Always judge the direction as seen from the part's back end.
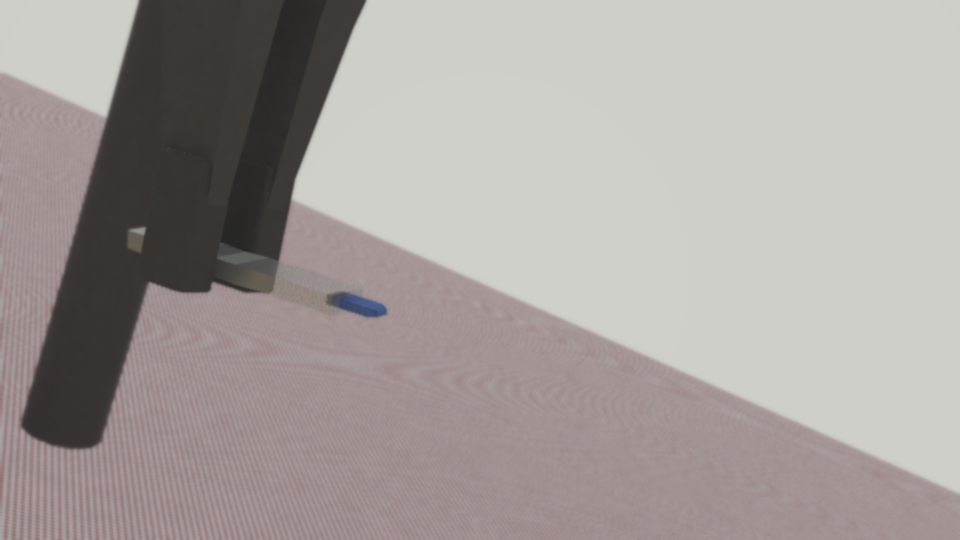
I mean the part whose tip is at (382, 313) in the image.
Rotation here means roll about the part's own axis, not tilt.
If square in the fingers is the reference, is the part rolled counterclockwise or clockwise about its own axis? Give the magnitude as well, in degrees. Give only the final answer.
10° clockwise
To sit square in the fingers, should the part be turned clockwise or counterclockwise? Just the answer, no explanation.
counterclockwise
